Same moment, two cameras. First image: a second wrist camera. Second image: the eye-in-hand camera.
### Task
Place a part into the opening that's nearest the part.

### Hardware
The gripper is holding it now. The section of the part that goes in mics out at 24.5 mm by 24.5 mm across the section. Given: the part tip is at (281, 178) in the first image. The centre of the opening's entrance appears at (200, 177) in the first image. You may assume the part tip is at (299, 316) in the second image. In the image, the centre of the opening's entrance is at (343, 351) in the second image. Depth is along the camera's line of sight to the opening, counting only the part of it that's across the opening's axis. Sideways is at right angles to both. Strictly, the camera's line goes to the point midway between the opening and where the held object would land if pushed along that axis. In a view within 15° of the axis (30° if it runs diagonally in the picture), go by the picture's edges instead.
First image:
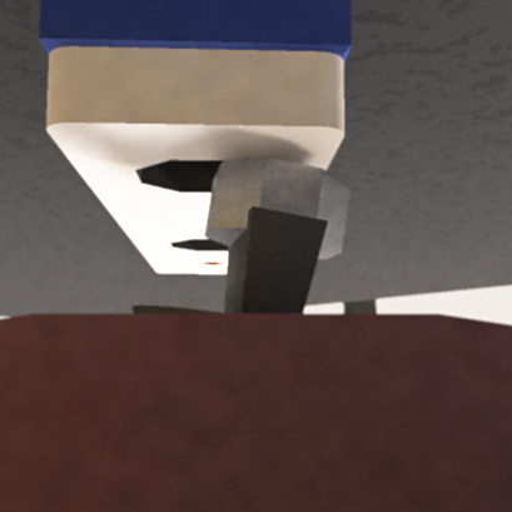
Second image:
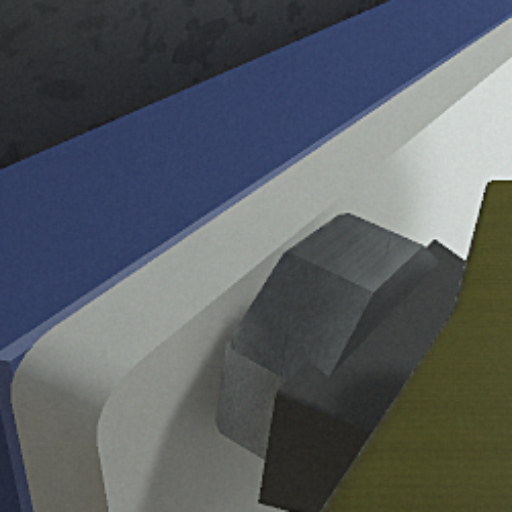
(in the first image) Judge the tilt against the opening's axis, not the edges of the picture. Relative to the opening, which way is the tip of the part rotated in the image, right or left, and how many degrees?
Right, 9 degrees

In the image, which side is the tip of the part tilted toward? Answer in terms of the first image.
Right

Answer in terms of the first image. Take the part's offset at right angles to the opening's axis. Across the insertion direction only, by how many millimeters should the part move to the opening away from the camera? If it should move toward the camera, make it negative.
+10 mm

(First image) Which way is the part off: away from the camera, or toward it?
toward
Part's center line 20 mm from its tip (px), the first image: (265, 282)
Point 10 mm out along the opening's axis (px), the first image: (200, 226)
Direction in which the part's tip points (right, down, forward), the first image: [0.15, -0.98, 0.12]
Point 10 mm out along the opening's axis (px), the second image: (400, 372)
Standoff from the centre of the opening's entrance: 3 mm
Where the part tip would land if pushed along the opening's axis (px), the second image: (282, 310)
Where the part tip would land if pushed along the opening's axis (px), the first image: (281, 165)

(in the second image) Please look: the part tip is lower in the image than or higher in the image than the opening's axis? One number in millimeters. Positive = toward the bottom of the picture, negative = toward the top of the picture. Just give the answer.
-2

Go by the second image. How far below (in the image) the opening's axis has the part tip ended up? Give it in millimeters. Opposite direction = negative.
-2

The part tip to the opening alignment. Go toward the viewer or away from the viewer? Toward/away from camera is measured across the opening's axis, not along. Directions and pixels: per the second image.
Away
